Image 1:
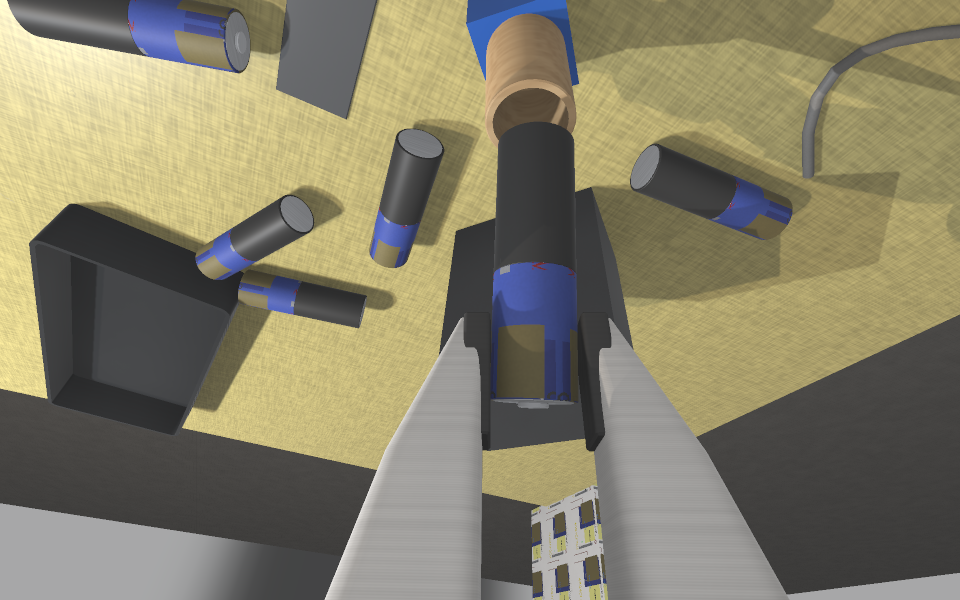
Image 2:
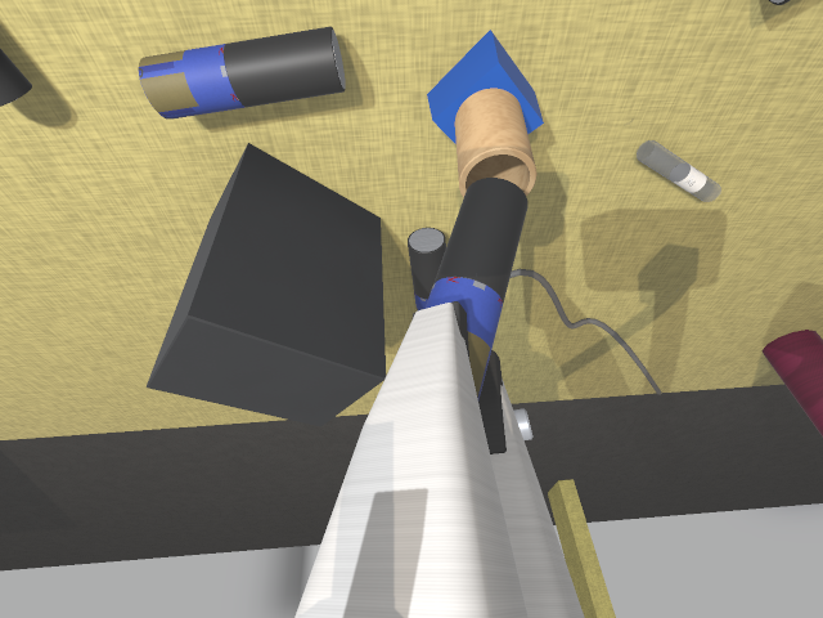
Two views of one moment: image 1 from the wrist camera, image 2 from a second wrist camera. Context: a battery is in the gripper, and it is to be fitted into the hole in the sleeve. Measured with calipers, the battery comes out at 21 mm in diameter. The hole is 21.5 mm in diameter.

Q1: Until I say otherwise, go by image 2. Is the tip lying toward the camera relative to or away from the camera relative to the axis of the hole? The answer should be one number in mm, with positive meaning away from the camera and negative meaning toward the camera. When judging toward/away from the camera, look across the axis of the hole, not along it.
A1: 2
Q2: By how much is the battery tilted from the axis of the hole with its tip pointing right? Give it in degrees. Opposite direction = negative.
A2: 18
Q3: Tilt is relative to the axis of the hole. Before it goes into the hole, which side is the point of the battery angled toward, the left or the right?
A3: It's angled toward the right.
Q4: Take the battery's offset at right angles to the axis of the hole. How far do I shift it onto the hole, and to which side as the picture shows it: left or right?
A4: 1 mm to the right
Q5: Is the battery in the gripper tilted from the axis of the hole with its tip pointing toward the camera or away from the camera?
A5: Toward
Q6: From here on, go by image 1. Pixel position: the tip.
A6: [535, 144]
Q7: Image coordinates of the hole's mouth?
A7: [530, 123]
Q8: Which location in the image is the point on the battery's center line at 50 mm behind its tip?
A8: [534, 319]
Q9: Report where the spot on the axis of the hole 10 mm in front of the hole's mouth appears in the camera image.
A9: [532, 145]
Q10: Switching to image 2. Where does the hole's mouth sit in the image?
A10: [497, 182]
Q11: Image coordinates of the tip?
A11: [496, 201]
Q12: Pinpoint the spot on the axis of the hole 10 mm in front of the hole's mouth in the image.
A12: [500, 202]
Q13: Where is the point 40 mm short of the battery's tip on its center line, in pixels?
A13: [465, 302]
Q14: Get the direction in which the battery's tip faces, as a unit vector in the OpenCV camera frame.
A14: [0.31, -0.85, 0.43]
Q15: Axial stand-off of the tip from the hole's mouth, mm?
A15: 7 mm
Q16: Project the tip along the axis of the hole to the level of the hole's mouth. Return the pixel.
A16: [493, 186]
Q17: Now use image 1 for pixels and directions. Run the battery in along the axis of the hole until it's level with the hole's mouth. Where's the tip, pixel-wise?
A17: [534, 127]
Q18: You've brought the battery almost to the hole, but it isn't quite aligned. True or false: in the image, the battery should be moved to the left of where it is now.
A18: True
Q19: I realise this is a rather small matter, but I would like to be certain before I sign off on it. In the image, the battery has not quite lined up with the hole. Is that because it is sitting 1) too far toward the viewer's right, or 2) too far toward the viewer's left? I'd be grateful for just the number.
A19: 1
